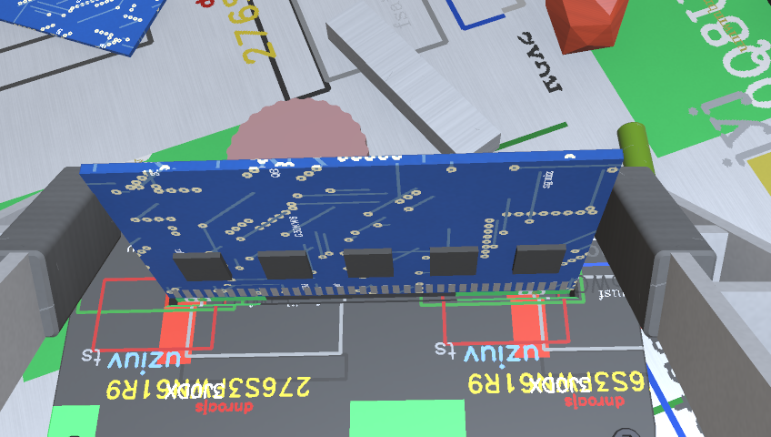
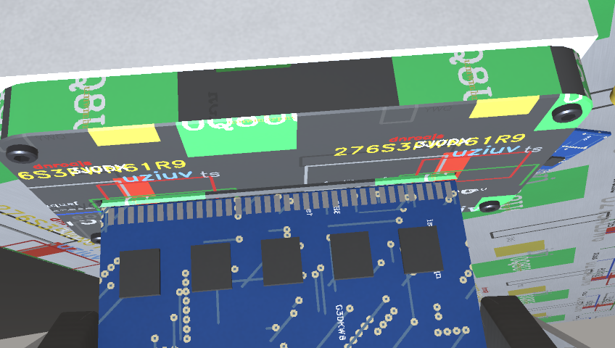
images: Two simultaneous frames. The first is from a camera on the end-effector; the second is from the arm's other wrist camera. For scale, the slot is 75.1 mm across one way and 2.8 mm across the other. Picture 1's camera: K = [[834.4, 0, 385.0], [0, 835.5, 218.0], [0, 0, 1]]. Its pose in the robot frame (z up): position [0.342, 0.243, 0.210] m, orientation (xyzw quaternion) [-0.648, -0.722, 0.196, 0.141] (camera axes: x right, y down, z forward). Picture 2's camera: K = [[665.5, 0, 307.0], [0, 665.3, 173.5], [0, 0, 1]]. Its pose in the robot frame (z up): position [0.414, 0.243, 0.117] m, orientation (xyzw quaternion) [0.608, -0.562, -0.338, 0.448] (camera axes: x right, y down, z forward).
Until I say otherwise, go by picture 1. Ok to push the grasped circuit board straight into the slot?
Yes. It's lined up and straight, so push it straight in.
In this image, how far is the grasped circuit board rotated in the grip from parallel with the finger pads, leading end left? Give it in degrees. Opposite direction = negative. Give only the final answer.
-3
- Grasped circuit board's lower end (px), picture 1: [369, 290]
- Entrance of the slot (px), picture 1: [369, 292]
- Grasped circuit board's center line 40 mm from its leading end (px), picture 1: [350, 179]
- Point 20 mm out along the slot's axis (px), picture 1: [361, 245]
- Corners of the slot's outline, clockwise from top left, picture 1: [171, 289], [571, 281], [573, 295], [169, 304]
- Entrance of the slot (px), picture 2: [281, 189]
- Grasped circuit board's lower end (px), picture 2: [281, 194]
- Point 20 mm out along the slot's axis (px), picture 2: [288, 283]
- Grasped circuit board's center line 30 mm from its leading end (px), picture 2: [292, 340]
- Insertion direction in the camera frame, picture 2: [-0.09, -0.92, 0.37]
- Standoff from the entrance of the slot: 0.001 m
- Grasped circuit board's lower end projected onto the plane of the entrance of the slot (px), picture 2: [280, 189]
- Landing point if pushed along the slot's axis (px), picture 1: [370, 292]
